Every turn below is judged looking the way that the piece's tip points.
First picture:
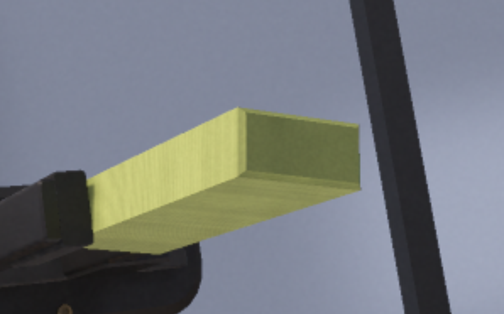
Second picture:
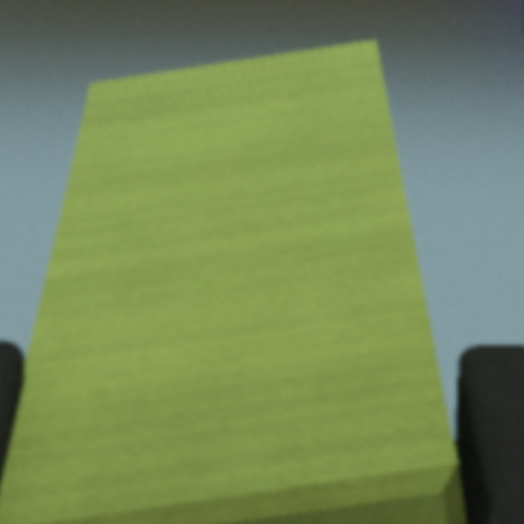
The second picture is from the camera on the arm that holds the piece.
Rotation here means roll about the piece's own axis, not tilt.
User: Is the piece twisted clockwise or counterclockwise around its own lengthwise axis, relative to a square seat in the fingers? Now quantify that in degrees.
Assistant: counterclockwise, 9.6°
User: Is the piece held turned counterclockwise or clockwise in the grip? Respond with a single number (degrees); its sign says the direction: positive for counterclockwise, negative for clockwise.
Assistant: +9.6
